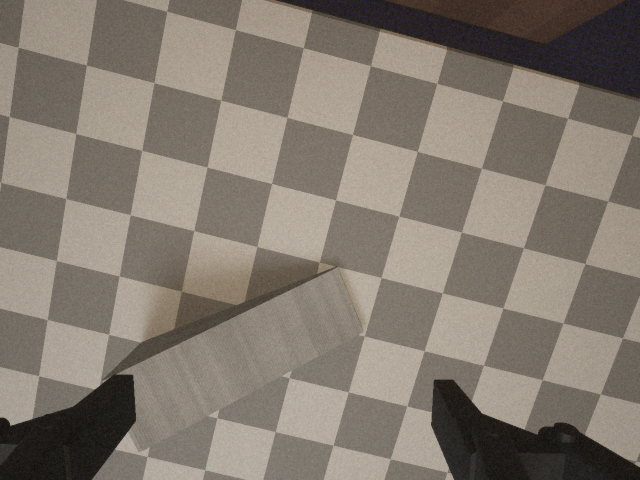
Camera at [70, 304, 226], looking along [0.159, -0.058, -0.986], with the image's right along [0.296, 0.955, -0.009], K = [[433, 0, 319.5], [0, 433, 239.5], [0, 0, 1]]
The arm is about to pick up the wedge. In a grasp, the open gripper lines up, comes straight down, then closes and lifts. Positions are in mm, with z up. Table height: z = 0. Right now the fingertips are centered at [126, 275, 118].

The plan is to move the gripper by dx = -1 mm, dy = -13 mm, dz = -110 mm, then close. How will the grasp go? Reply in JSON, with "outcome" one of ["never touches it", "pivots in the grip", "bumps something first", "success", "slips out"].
{"outcome": "slips out"}

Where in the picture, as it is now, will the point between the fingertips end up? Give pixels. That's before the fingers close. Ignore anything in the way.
[277, 293]

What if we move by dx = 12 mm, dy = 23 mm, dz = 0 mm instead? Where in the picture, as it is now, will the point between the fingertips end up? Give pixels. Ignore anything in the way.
[379, 417]

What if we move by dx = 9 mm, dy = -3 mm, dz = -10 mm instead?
[285, 414]
